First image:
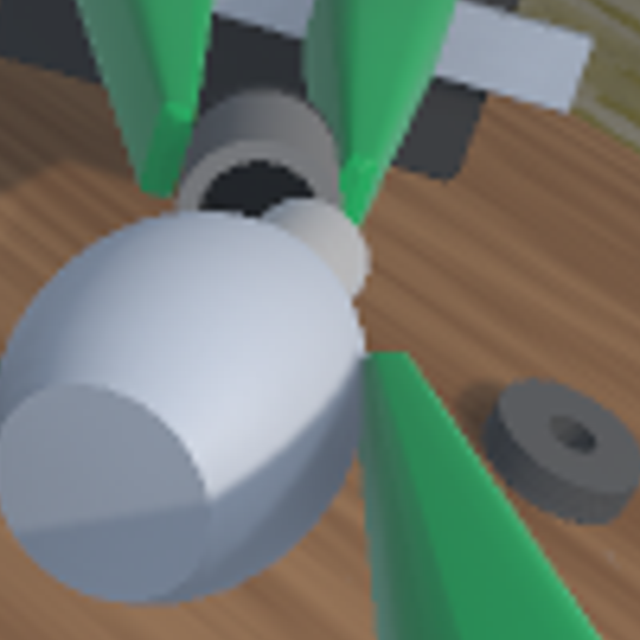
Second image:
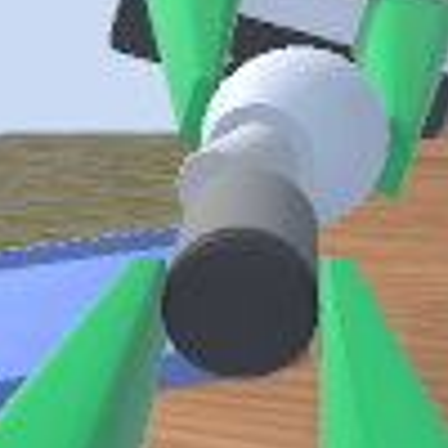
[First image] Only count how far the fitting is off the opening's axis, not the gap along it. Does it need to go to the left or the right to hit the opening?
left
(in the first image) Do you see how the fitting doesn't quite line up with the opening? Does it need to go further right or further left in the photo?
It needs to go further left.
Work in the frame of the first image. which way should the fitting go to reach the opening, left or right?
left
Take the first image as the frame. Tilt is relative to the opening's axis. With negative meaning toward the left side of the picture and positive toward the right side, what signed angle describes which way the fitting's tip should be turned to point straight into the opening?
-20°
